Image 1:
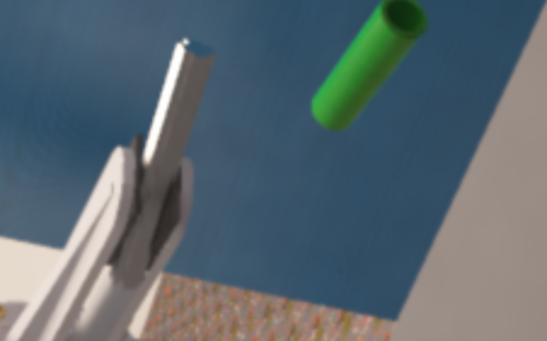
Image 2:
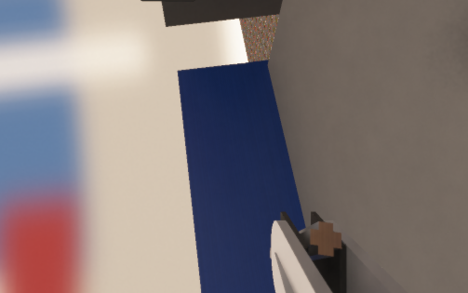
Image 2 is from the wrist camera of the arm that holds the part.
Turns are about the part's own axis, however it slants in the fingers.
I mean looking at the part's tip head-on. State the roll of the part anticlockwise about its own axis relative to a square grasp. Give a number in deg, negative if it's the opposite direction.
8

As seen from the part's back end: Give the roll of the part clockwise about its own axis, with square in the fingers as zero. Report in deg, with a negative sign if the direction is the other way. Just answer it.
8
